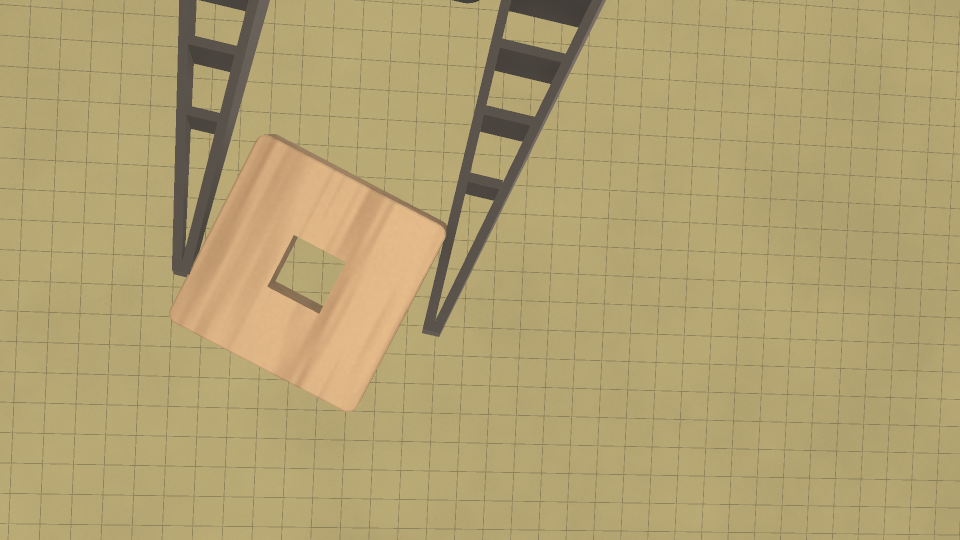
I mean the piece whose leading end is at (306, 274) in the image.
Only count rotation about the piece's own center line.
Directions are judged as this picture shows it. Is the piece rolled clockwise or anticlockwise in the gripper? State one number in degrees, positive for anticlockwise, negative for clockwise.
-14
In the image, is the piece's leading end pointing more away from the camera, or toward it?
toward
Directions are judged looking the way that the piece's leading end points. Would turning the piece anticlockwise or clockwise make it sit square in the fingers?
clockwise
